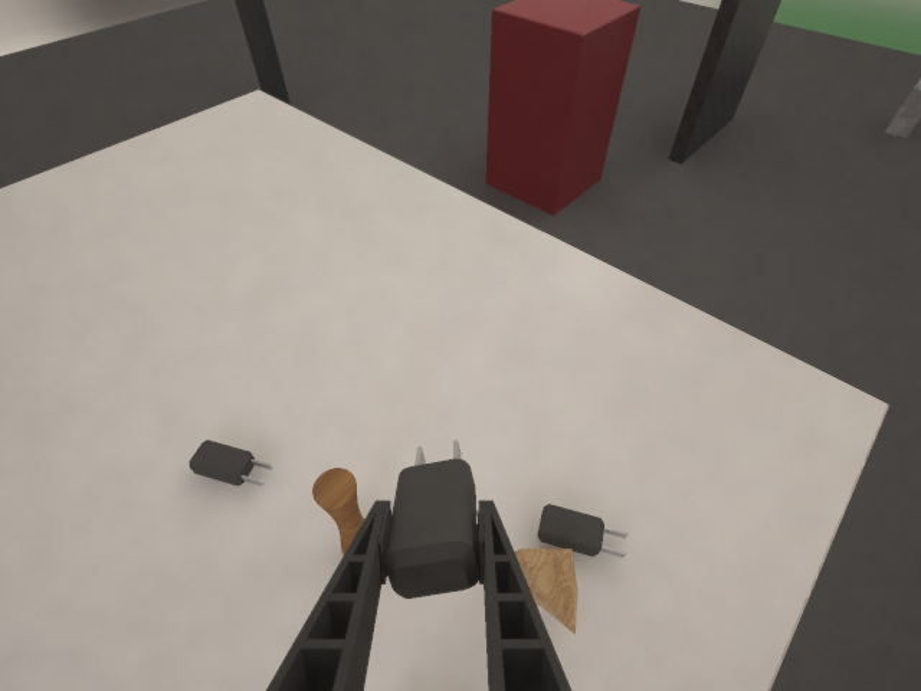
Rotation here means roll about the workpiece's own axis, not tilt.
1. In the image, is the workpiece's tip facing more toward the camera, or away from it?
away
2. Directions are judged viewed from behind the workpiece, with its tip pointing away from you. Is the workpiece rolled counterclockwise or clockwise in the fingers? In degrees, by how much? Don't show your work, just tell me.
counterclockwise, 12°
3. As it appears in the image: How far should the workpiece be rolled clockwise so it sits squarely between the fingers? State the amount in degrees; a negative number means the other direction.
12
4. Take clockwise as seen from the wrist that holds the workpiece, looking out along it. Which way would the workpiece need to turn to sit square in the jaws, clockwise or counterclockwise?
clockwise
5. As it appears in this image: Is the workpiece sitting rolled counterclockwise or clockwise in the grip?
counterclockwise
